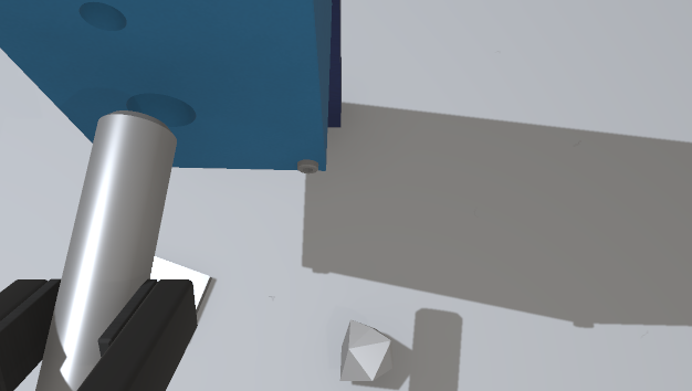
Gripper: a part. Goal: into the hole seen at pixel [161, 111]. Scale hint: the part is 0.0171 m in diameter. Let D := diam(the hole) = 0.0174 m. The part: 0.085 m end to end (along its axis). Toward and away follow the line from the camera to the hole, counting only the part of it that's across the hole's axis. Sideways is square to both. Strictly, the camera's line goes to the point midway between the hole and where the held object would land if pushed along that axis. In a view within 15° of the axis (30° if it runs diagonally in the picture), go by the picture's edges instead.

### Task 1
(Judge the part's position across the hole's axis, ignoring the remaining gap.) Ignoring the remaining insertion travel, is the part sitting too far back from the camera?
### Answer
No.
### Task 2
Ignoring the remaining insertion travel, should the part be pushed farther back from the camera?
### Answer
Yes.
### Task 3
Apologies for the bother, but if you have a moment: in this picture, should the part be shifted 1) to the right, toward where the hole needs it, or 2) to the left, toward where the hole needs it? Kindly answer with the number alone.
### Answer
1
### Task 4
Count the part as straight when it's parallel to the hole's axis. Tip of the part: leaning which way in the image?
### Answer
Right
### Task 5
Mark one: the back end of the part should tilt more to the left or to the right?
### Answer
right
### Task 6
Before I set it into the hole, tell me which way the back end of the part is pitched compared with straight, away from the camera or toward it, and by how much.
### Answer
Away from the camera by 2°
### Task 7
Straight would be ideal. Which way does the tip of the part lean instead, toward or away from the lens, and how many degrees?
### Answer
Toward the lens, 2°
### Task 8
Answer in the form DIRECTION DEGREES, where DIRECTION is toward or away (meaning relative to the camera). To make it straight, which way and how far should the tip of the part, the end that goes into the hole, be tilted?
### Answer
away 2
